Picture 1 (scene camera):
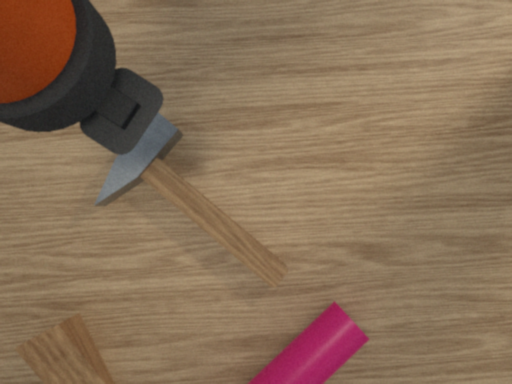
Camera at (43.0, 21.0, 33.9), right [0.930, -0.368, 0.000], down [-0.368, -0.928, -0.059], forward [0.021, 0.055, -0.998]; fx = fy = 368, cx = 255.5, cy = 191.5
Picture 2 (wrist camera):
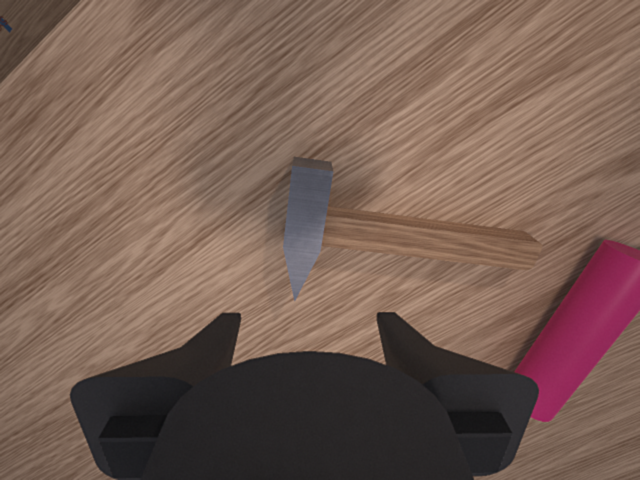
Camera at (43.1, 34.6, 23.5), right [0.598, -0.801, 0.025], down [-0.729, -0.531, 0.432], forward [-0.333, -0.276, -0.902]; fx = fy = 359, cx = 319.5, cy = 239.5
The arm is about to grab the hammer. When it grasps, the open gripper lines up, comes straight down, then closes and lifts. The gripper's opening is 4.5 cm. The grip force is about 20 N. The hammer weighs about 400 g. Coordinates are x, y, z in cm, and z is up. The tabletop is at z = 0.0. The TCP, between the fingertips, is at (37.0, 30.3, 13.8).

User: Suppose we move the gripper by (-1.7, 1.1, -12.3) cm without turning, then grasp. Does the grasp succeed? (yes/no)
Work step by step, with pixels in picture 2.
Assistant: Open fingertips: (245, 206) and (315, 207)
Their height above the table: 1.5 cm
Way in: a finger hits the hammer at (322, 209).
Answer: no

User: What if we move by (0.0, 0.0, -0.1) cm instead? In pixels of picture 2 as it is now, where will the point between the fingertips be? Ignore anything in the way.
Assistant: (309, 313)

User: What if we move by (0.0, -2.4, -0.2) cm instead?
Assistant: (364, 344)

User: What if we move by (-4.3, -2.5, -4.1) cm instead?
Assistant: (299, 346)

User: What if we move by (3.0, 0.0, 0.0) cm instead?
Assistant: (367, 250)

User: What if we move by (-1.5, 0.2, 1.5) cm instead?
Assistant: (274, 375)

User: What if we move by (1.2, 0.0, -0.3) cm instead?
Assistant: (330, 286)

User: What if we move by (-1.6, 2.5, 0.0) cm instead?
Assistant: (218, 313)

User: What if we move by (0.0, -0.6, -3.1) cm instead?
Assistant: (321, 277)
